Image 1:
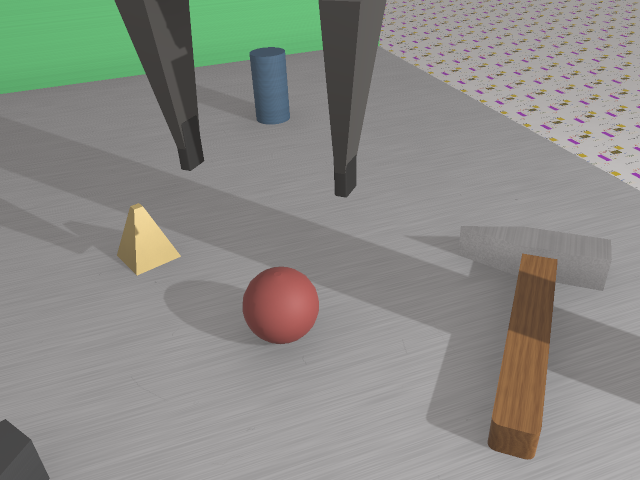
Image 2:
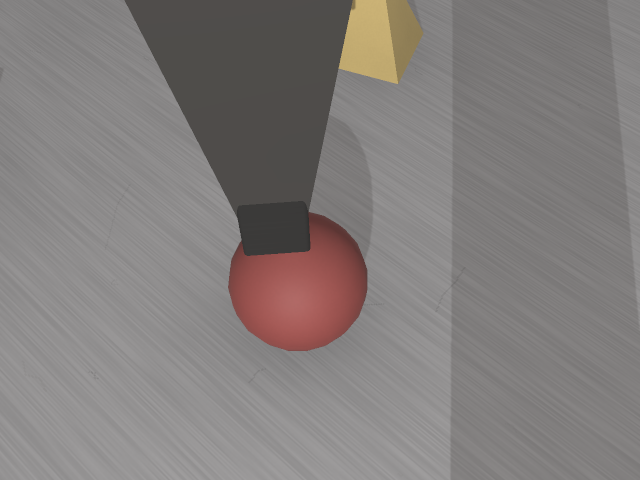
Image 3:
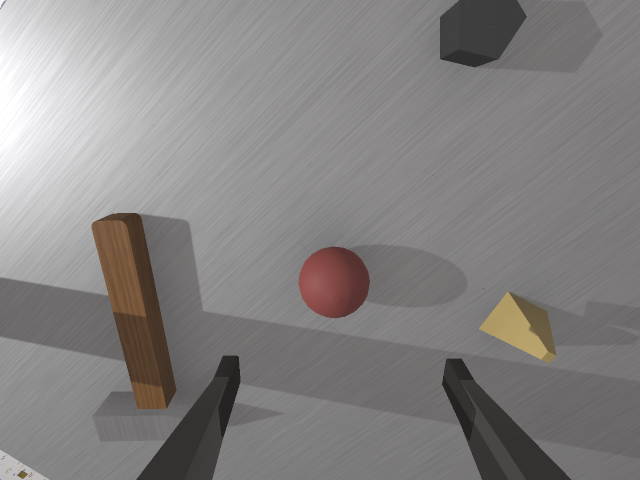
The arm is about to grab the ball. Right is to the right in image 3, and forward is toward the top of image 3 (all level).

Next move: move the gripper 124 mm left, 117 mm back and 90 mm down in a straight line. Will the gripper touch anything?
Yes.
